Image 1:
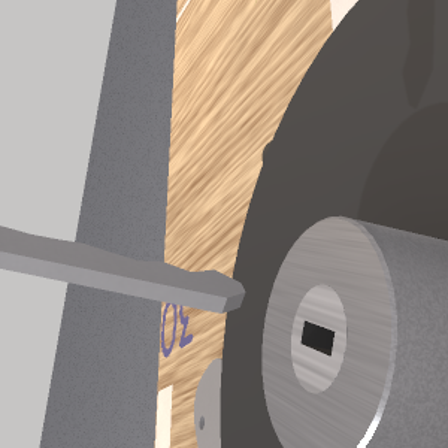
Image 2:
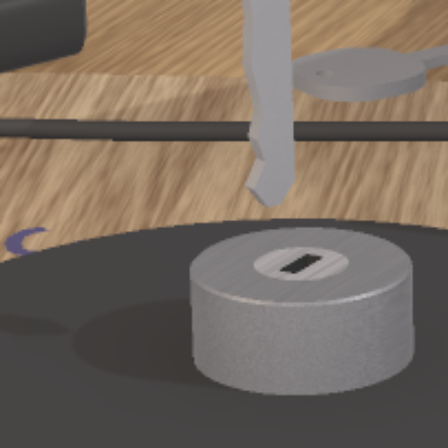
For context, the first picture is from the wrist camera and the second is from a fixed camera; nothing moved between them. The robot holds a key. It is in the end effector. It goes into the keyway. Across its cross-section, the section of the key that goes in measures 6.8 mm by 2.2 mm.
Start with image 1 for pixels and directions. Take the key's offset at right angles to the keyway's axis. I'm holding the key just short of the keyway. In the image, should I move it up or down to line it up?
down
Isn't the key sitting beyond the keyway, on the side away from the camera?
Yes
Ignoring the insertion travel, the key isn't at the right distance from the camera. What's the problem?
It's too far from the camera.
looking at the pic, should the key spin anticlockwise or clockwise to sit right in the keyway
anticlockwise
